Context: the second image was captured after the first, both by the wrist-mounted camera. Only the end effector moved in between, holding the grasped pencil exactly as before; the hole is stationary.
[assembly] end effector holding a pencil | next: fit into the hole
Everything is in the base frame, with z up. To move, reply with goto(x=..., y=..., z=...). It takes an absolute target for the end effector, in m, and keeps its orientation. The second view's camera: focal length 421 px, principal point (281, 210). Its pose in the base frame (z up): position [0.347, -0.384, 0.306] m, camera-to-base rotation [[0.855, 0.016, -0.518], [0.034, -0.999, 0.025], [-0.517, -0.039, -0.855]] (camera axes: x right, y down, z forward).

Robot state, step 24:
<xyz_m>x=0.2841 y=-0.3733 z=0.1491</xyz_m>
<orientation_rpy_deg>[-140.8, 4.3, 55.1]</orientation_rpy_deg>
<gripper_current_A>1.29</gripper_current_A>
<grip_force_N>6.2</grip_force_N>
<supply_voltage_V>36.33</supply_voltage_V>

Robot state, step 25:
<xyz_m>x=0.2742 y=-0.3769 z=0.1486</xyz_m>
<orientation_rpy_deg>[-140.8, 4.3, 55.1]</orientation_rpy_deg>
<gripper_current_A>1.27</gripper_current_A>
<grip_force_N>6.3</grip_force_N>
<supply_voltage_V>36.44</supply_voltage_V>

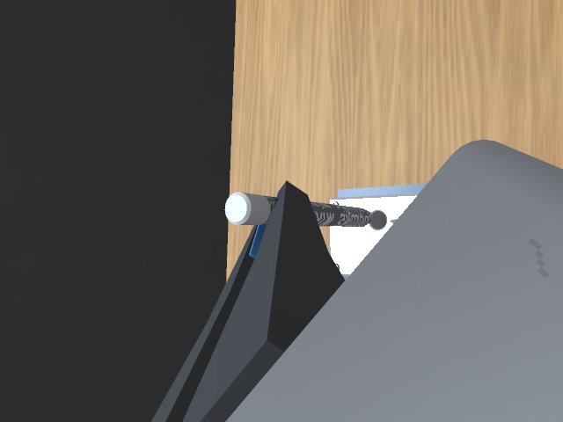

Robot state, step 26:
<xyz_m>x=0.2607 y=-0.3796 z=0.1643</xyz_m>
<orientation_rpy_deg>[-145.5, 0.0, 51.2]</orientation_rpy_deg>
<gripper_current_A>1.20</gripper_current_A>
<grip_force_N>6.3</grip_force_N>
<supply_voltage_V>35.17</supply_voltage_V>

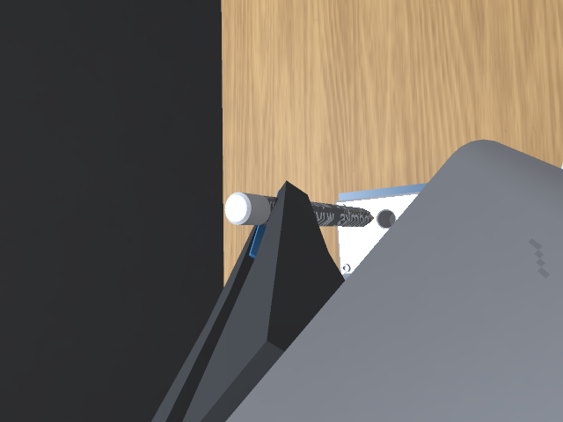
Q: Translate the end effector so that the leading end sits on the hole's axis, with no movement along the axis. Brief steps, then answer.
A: Now at x=0.2607 y=-0.3796 z=0.1643
Move by x=-0.0001 y=0.0001 z=0.0000
x: 0.2607 - 0.0001 = 0.2606
y: -0.3796 + 0.0001 = -0.3795
z: 0.1643 + 0.0000 = 0.1643
Answer: goto(x=0.2606, y=-0.3795, z=0.1643)
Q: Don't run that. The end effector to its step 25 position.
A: goto(x=0.2742, y=-0.3769, z=0.1486)
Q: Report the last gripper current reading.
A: 1.20 A
